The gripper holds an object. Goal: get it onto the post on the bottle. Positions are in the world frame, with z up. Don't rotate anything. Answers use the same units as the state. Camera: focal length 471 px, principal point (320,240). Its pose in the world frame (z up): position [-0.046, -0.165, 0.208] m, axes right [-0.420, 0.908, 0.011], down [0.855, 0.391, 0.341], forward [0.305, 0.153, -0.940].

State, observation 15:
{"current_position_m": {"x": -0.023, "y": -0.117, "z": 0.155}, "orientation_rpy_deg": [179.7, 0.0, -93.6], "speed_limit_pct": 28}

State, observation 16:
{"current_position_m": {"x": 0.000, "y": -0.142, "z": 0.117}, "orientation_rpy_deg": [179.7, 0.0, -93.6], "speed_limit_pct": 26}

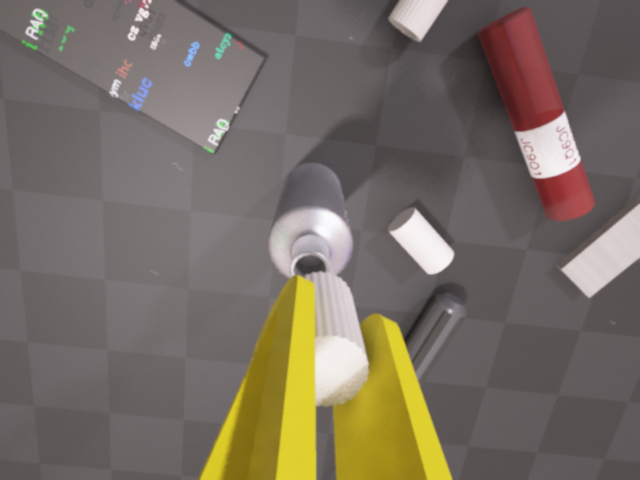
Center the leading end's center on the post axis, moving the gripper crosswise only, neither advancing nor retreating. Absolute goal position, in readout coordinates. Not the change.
{"x": 0.002, "y": -0.144, "z": 0.117}
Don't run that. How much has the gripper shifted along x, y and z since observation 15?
{"x": 0.023, "y": -0.025, "z": -0.038}
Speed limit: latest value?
26%
